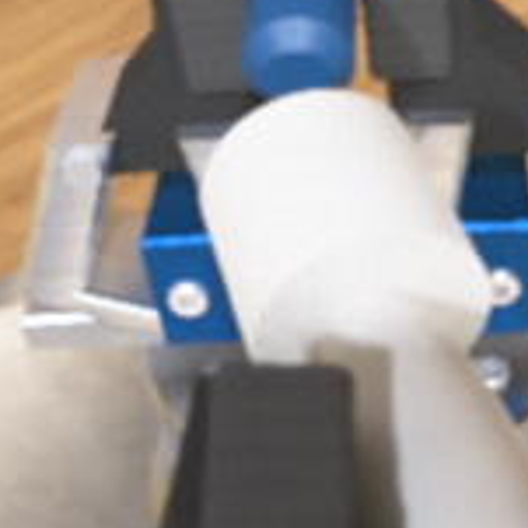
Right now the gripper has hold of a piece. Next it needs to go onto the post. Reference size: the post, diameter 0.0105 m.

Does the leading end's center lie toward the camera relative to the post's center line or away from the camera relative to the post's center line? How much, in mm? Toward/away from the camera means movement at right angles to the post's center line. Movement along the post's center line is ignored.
away, 1.4 mm
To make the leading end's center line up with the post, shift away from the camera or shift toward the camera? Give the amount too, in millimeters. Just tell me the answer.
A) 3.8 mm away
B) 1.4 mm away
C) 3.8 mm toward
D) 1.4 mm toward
D
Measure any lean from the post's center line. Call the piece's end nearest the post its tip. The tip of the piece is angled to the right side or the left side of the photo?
It is angled to the left side.
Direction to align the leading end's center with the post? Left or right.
left
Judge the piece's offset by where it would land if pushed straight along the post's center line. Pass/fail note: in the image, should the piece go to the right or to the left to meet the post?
To the left
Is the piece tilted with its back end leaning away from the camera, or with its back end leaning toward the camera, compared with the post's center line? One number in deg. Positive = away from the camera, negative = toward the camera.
-7
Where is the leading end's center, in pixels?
[308, 179]
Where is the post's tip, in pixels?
[298, 77]
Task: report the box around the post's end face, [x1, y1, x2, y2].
[261, 50, 334, 104]
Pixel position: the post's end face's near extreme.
[299, 50]
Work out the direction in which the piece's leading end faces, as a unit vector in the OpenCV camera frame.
[-0.23, -0.78, 0.59]
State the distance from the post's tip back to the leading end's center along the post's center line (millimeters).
11.4 mm
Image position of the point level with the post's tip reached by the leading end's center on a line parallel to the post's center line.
[313, 90]
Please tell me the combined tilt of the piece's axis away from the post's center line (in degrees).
19 degrees
